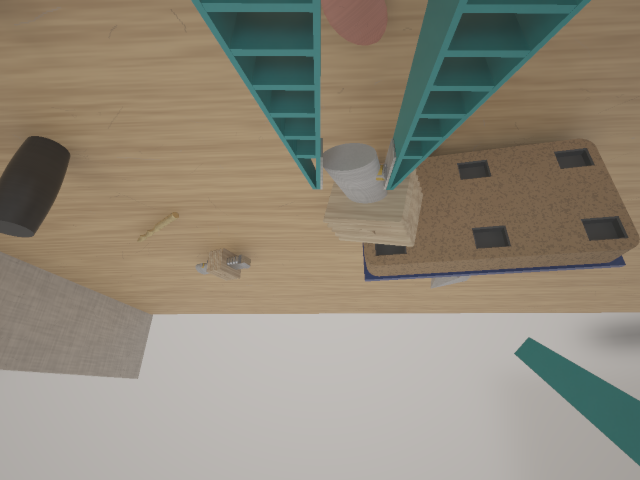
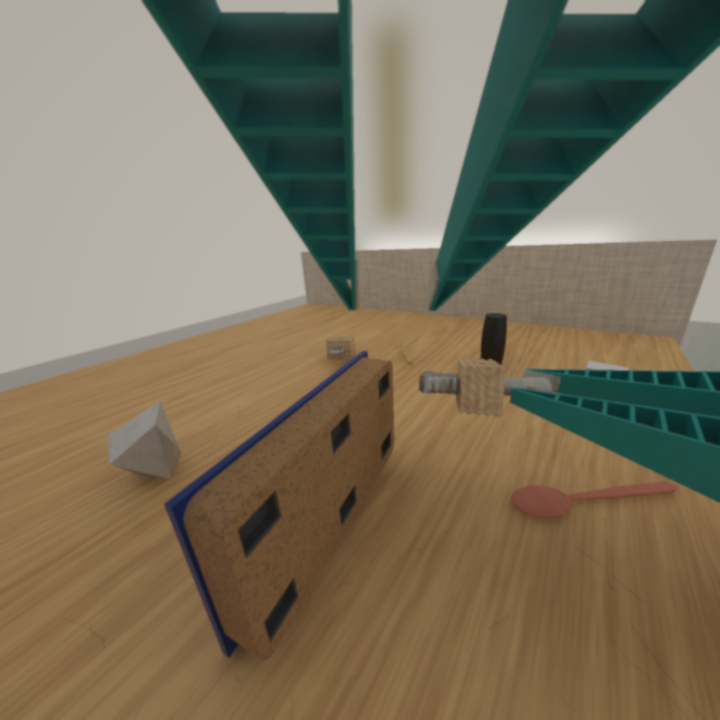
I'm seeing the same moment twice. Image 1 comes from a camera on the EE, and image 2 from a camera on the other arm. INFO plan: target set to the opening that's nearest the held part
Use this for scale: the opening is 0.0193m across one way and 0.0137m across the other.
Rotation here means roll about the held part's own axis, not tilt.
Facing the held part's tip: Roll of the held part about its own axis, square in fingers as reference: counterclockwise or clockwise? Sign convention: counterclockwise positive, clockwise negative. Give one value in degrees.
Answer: 16
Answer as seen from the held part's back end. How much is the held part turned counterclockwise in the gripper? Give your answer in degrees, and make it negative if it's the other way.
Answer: -16
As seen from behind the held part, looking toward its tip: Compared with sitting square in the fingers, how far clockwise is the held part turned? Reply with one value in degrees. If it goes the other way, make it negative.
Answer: 16
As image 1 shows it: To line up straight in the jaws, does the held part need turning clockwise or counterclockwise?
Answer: counterclockwise
